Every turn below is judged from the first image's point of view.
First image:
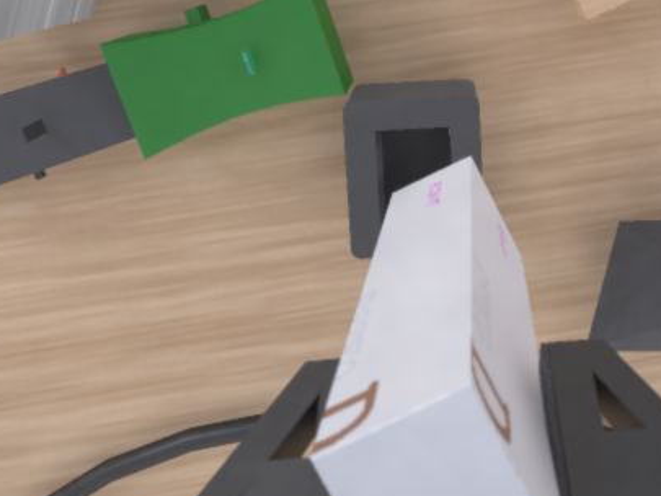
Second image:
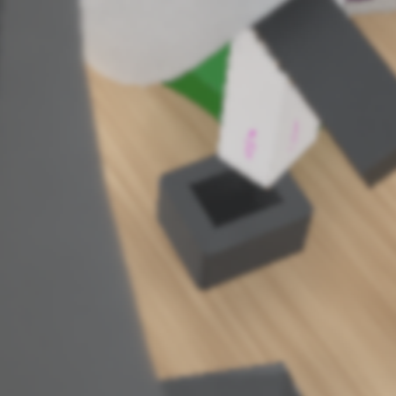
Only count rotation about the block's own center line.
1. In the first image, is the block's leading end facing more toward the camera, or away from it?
Away

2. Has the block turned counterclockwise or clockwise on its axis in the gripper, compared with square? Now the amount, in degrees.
Counterclockwise, 23.6°
